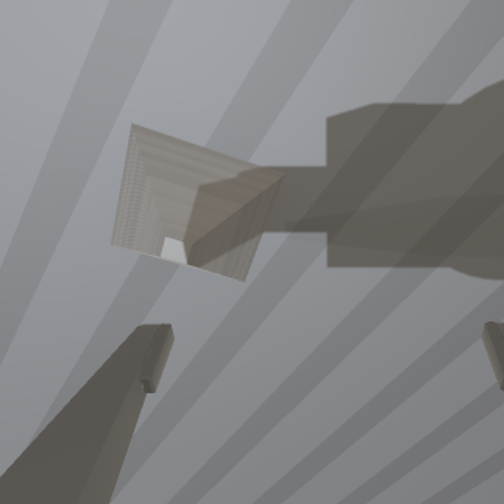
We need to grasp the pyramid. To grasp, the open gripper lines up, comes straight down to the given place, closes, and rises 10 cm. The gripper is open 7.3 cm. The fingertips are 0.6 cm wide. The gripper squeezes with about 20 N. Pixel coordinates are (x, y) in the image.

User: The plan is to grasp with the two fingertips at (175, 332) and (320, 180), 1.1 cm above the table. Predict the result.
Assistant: The fingers miss it, and close on air.
